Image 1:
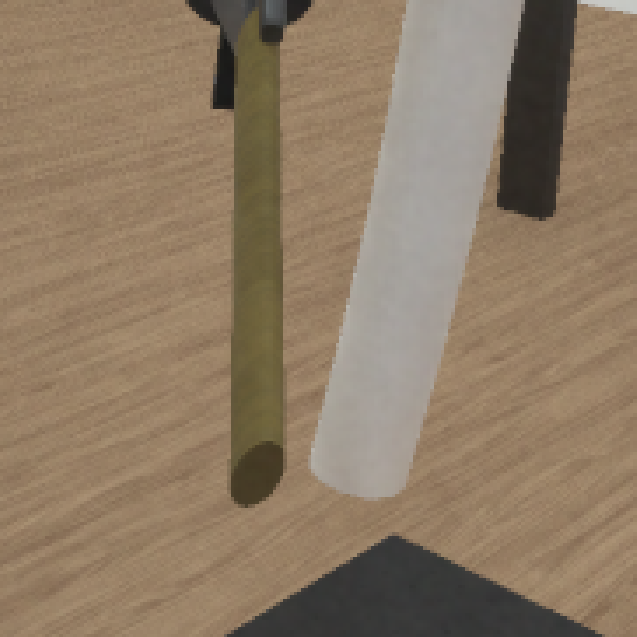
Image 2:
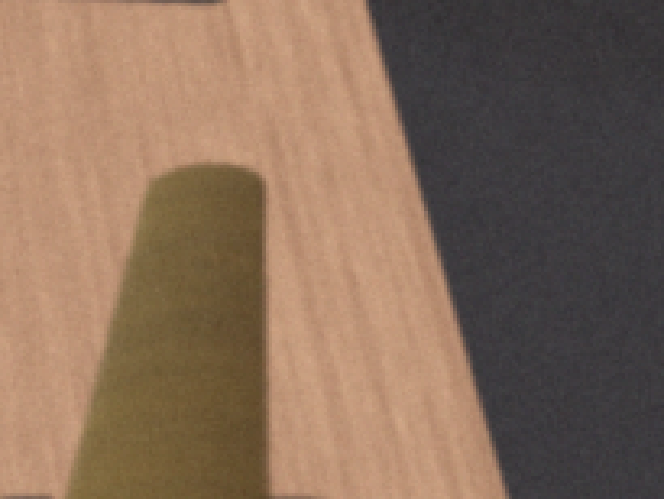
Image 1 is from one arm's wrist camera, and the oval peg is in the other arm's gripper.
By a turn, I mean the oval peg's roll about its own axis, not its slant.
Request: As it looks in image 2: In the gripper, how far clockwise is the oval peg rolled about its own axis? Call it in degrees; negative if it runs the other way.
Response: -7
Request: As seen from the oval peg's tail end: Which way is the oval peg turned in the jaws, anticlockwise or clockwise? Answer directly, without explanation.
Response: anticlockwise
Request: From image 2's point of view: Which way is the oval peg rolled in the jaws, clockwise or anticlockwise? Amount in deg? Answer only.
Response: anticlockwise, 7 degrees
